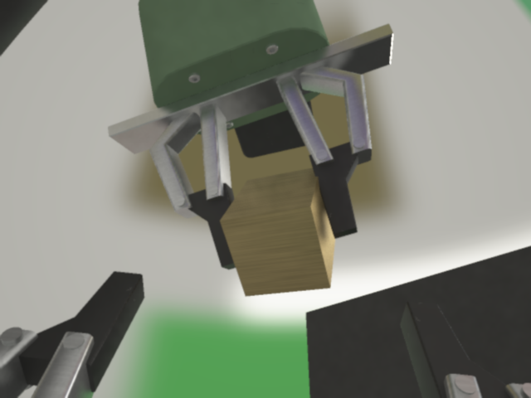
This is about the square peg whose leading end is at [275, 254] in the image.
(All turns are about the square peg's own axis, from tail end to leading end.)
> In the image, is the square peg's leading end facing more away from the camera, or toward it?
Toward
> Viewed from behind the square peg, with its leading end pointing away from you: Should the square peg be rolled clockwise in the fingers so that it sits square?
Yes
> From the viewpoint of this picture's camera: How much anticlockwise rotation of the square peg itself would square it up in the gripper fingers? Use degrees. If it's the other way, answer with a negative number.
5
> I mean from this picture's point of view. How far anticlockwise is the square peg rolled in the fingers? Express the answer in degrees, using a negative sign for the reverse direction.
-5
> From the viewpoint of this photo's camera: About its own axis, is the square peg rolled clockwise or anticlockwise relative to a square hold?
Clockwise
